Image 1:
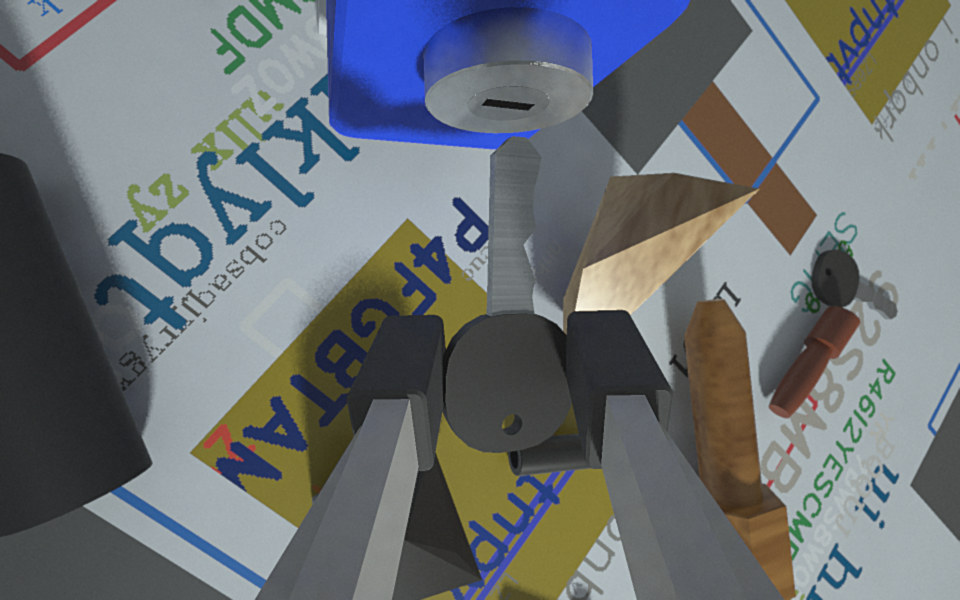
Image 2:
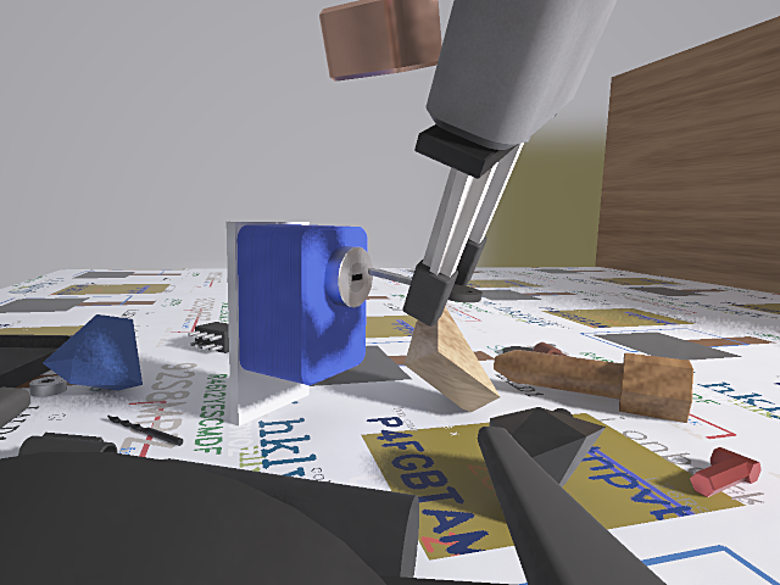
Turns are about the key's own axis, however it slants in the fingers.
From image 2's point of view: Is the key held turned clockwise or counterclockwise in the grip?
clockwise
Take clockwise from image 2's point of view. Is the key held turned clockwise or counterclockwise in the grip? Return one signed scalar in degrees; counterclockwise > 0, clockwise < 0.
-23.2
